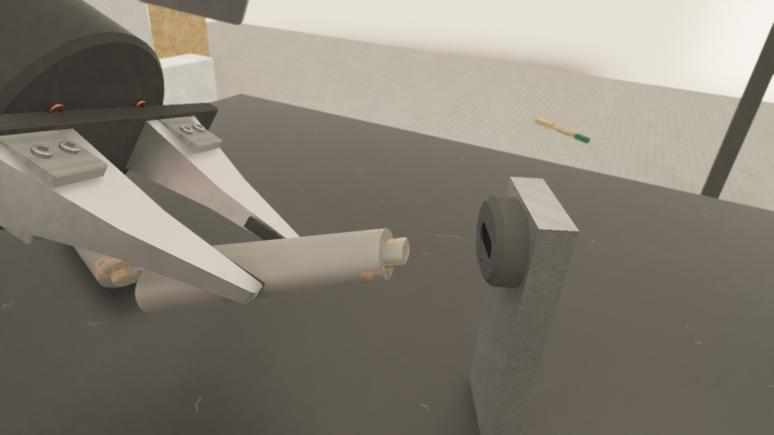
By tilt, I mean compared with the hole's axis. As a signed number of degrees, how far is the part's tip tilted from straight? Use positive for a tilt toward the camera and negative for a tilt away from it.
+15°
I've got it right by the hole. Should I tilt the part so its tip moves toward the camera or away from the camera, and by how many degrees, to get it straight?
Tip away from the camera, 15°
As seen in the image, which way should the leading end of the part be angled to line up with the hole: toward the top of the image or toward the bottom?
bottom
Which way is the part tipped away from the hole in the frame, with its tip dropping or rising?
rising
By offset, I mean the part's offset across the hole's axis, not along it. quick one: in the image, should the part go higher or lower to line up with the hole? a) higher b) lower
a
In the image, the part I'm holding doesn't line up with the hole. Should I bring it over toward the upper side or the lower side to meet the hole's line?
upper
